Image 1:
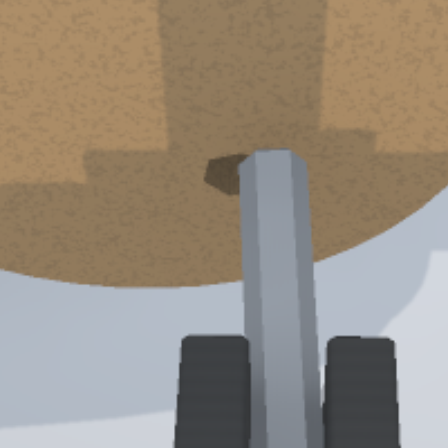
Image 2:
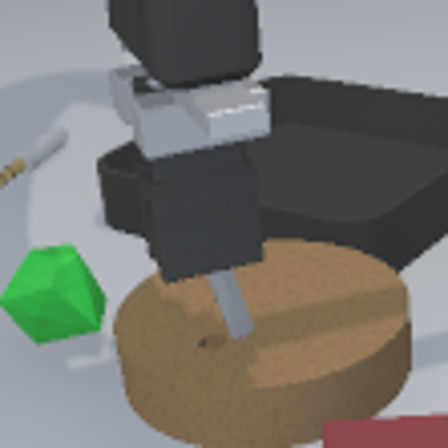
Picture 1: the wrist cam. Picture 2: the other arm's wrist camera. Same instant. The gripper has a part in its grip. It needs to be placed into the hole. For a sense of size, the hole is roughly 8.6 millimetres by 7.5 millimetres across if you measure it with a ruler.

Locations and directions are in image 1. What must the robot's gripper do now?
Tilt the part's rear end 4° left and 12° toward the camera, pivoting on its tip. Turn it 18° counterclockwise, as seen from its rear end. Shift the part 4 mm left and 8 mm away from the camera. Then guide it straight in.
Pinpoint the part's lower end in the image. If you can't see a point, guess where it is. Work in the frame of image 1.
(272, 160)
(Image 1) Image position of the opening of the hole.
(236, 174)
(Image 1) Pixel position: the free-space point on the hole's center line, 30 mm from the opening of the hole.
(226, 400)
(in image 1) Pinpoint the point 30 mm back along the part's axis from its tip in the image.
(285, 422)
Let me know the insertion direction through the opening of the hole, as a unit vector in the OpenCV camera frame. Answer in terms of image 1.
[0.02, -0.79, 0.61]
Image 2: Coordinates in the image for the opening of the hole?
(212, 342)
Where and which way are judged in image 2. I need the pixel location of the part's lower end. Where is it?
(242, 331)
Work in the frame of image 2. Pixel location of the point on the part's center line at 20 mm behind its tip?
(220, 274)
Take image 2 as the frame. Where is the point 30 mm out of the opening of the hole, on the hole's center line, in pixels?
(199, 246)
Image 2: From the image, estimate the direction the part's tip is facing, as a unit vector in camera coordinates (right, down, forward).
[0.23, 0.76, 0.61]
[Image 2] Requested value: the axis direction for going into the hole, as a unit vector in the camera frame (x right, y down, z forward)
[0.05, 0.86, 0.51]
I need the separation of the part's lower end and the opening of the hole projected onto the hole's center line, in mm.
4 mm
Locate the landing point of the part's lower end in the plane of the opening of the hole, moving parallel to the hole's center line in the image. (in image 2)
(243, 343)
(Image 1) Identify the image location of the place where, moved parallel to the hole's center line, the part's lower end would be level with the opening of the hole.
(273, 134)
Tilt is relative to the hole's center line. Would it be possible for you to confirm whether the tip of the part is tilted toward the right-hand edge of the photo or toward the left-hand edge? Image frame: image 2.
It is tilted toward the right-hand edge.
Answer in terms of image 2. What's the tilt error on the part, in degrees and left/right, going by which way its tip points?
12° right
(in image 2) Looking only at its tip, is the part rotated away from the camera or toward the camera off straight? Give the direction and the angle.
Away from the camera, 6°
